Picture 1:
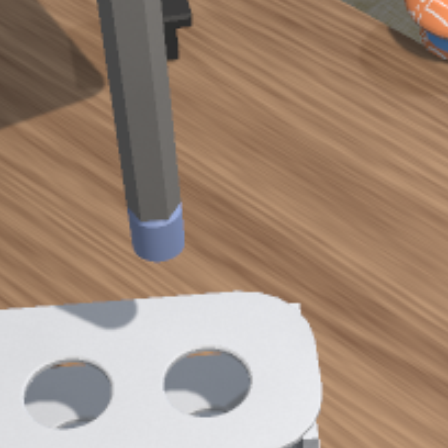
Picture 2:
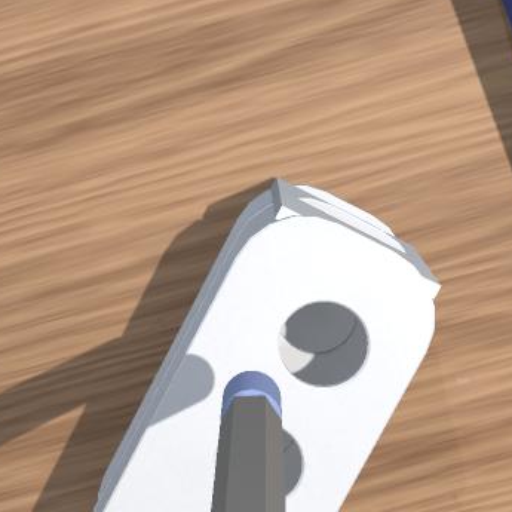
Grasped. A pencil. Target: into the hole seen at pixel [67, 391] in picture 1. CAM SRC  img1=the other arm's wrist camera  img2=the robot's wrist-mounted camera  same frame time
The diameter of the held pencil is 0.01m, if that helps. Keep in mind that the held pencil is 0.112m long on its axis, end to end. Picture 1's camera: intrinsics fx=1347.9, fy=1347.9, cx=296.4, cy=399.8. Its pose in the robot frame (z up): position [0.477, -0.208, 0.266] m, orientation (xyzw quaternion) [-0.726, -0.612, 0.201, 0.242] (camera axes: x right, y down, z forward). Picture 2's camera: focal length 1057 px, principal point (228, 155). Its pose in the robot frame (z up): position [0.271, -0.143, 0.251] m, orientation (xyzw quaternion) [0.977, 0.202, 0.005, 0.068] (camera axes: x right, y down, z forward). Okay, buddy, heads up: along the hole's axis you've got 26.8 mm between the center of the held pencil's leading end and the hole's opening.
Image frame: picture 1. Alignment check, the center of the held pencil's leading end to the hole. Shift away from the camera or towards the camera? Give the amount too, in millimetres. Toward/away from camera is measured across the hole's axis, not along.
10.3 mm towards
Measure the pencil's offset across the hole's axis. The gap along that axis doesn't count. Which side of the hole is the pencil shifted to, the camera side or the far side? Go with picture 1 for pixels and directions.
The far side, 10.3 mm.
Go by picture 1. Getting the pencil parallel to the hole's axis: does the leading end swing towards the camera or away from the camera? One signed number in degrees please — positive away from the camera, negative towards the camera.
1
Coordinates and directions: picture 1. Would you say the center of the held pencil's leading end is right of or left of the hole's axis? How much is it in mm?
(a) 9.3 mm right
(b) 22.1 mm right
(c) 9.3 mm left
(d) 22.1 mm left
b
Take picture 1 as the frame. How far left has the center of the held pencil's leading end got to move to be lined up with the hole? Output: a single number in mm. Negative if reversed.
22.1
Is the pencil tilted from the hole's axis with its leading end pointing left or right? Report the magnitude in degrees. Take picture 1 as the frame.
0°
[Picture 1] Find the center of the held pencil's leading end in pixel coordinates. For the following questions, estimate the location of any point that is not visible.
(159, 246)
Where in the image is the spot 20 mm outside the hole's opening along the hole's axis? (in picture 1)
(53, 328)
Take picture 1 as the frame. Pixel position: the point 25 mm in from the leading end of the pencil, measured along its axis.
(146, 147)
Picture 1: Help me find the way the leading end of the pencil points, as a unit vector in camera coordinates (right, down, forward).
[0.00, 0.61, 0.79]
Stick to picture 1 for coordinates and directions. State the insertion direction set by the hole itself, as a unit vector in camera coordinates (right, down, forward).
[0.00, 0.60, 0.80]
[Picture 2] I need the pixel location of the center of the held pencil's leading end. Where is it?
(251, 396)
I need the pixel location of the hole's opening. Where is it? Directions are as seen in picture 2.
(258, 465)
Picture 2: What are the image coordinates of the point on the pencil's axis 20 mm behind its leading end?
(250, 443)
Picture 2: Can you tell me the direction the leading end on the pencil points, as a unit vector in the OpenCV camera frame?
[0.03, -0.13, 0.99]
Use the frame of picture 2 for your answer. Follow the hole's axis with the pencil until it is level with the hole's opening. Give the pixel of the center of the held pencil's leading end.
(251, 347)
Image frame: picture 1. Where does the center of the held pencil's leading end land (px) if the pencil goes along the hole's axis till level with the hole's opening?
(169, 335)
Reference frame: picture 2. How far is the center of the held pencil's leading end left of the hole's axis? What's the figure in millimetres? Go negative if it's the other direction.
1.0
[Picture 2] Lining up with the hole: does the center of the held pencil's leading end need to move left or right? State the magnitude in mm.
1.0 mm right
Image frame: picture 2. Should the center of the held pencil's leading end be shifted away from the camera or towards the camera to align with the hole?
away
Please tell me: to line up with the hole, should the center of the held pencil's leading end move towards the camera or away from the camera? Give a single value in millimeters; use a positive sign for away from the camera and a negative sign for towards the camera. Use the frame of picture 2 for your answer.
24.4
